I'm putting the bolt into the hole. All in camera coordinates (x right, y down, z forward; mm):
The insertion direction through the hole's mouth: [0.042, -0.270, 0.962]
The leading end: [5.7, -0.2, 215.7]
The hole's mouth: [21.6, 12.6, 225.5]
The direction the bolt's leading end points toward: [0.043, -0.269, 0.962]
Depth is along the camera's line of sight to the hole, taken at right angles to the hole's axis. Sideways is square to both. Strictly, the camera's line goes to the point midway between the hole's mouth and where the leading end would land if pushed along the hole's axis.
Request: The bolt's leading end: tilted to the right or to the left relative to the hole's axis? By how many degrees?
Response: 0°

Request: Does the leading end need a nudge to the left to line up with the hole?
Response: no

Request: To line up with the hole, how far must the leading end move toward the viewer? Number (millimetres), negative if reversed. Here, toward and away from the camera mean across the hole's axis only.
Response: -16
